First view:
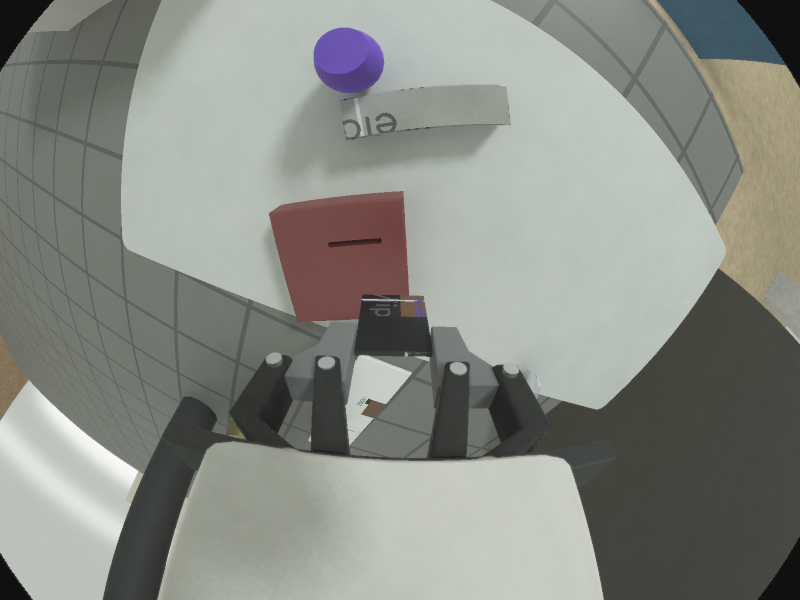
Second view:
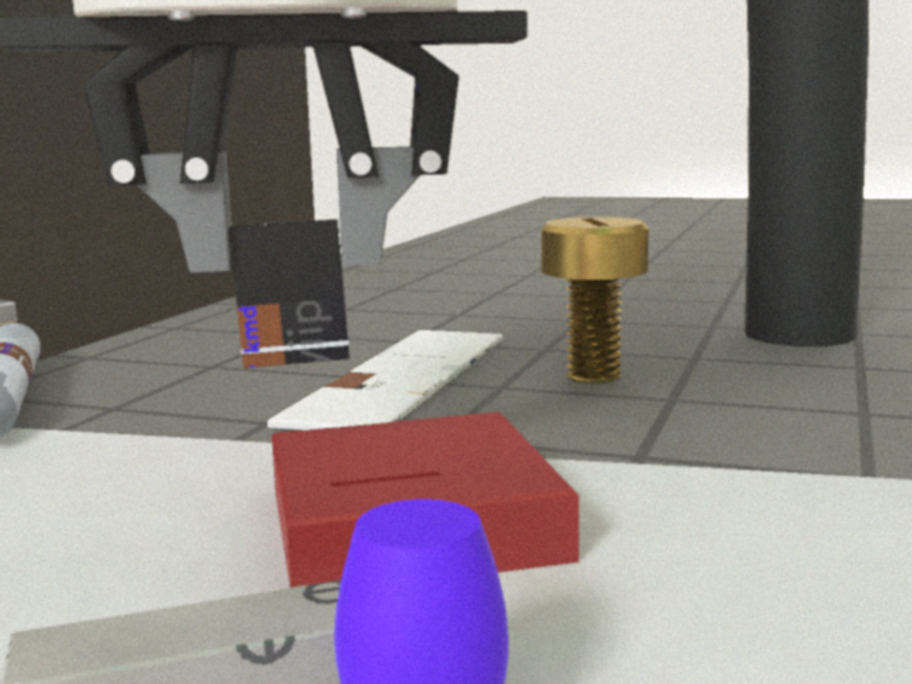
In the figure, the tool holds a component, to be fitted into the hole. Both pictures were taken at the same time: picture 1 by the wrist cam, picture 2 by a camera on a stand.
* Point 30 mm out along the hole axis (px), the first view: (341, 272)
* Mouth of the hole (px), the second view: (386, 479)

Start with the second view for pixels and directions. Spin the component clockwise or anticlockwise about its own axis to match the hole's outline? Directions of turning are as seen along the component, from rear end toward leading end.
Anticlockwise
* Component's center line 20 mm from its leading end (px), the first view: (393, 329)
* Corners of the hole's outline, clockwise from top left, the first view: (327, 242), (381, 238), (381, 243), (328, 247)

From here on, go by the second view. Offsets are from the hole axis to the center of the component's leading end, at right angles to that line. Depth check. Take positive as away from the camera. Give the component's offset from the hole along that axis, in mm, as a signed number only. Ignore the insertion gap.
+13

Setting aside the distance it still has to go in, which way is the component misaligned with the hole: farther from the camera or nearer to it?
Farther
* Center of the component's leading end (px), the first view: (393, 296)
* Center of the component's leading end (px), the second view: (297, 363)
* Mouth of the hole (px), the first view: (354, 242)
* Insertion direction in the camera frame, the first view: [0.02, -0.57, 0.82]
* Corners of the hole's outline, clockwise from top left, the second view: (330, 482), (438, 471), (441, 475), (331, 486)
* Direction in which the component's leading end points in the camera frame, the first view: [-0.01, -0.59, 0.81]
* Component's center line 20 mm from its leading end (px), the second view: (288, 276)
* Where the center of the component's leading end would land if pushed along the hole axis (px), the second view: (303, 465)
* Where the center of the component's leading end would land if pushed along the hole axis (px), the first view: (394, 269)

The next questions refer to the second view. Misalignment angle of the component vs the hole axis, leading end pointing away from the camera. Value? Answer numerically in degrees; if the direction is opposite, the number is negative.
-1
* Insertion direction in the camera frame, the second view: [0.03, 0.98, 0.22]
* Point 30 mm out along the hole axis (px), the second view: (380, 348)

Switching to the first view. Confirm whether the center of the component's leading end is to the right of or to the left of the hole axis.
Right

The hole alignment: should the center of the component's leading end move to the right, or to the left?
Left

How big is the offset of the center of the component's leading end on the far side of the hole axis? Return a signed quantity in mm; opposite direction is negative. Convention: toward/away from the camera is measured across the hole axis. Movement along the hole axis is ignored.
+9

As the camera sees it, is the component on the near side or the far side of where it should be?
the far side
